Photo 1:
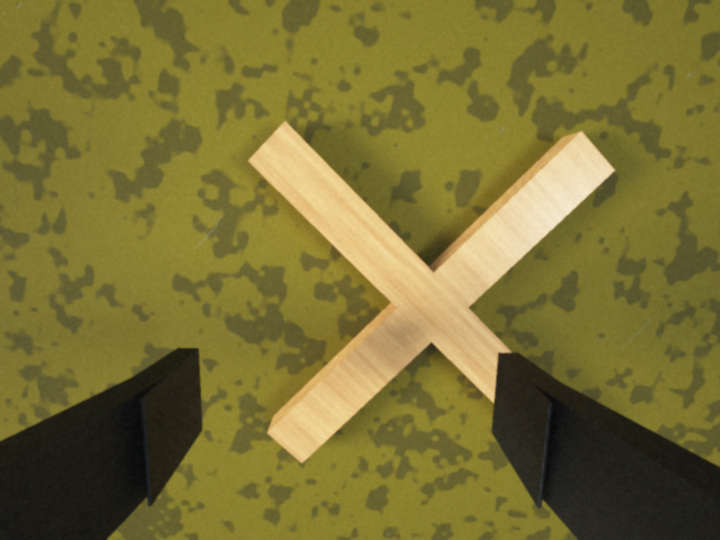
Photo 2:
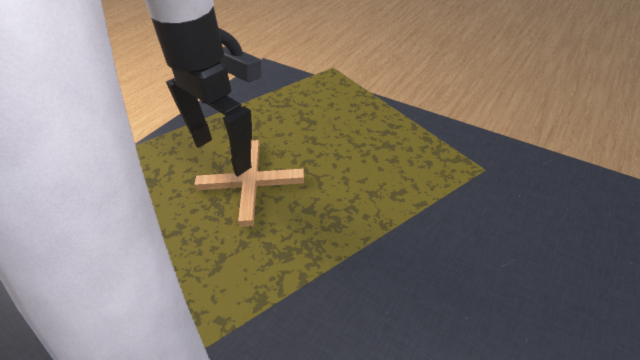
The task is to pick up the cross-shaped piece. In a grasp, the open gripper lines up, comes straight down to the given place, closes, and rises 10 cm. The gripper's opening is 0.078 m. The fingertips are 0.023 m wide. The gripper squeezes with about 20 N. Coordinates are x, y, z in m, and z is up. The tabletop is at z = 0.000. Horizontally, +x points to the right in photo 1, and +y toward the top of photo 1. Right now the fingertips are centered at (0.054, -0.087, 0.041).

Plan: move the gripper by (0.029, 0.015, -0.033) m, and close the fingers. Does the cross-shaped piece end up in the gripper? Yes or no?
Yes
